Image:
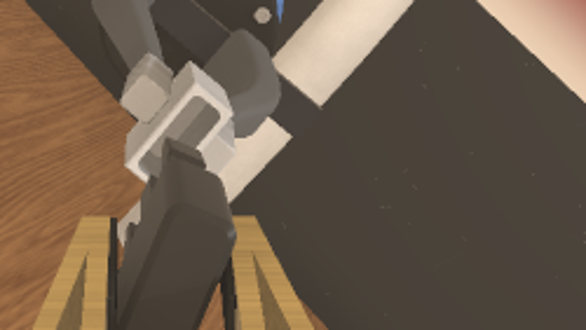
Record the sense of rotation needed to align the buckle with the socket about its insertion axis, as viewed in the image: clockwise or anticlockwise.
clockwise

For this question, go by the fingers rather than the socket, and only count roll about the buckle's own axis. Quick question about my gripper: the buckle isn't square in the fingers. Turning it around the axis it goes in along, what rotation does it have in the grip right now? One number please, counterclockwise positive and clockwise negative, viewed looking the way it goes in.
-23°

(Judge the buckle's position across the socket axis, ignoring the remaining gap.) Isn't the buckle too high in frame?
Yes

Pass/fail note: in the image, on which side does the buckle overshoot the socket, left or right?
Left
